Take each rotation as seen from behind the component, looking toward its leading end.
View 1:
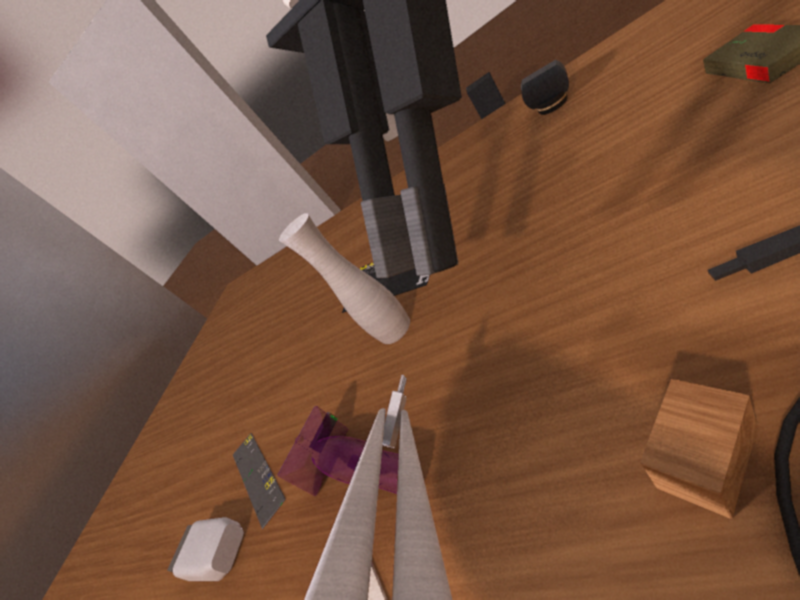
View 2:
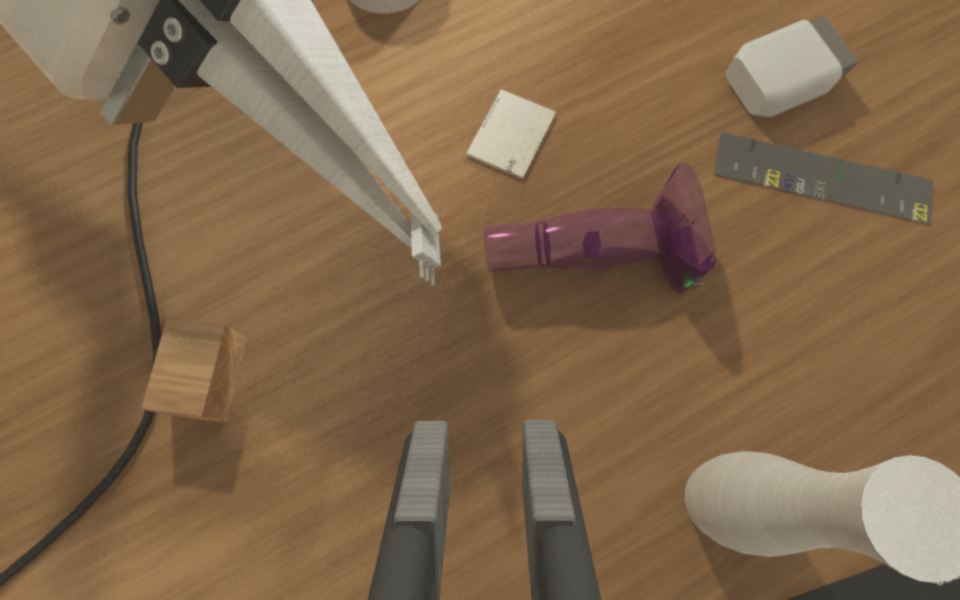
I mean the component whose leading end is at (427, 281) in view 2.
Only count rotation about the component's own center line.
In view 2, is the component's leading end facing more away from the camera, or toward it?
toward

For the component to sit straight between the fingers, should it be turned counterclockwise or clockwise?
clockwise
